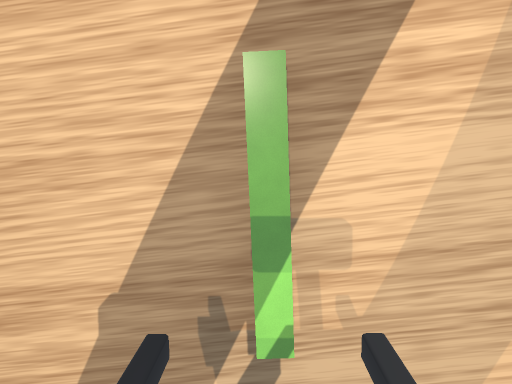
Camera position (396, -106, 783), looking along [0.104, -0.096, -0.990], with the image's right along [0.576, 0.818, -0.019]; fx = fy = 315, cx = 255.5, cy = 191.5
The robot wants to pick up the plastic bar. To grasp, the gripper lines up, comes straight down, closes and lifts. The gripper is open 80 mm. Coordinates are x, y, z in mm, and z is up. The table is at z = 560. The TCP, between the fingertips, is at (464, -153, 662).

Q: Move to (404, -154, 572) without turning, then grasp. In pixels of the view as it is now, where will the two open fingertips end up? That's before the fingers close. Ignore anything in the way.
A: (151, 198) and (269, 196)

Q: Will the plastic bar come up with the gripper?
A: No

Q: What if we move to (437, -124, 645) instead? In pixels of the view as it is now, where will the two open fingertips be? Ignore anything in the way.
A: (192, 245) and (370, 243)

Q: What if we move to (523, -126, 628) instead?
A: (292, 365) and (443, 364)

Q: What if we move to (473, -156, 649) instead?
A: (182, 347) and (356, 346)

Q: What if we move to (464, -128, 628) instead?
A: (225, 281) and (381, 280)

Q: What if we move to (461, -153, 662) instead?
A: (164, 340) and (356, 339)

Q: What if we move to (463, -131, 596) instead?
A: (225, 260) and (356, 259)

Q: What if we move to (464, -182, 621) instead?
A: (147, 329) and (292, 328)
